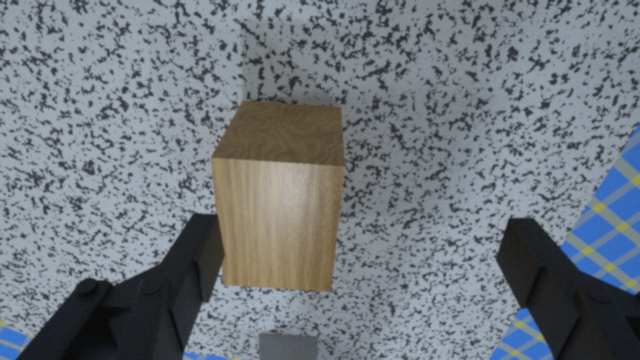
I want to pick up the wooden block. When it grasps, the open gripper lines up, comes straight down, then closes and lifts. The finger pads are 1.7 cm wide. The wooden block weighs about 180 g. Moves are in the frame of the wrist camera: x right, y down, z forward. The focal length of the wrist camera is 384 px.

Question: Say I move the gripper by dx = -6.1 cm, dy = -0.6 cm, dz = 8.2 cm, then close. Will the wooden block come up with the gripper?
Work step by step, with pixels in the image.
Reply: Open fingertips: (146, 200) and (311, 203)
Their height above the table: 4.5 cm
Way in: a finger hits the wooden block at (309, 217).
Answer: No.

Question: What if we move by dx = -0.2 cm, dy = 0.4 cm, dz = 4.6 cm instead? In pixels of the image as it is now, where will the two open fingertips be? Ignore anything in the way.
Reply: (243, 229) and (446, 232)

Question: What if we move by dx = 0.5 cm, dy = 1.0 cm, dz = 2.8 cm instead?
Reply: (252, 249) and (479, 253)

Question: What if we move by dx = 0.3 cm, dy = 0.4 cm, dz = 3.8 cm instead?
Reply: (251, 231) and (463, 234)

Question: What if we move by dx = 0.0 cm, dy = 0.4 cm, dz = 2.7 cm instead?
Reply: (239, 236) and (467, 239)

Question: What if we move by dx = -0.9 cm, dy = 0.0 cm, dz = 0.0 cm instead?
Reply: (194, 234) and (472, 239)

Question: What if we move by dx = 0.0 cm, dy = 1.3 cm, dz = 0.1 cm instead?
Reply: (223, 273) and (498, 278)

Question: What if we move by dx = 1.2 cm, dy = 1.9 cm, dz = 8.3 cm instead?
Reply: (285, 248) and (450, 250)
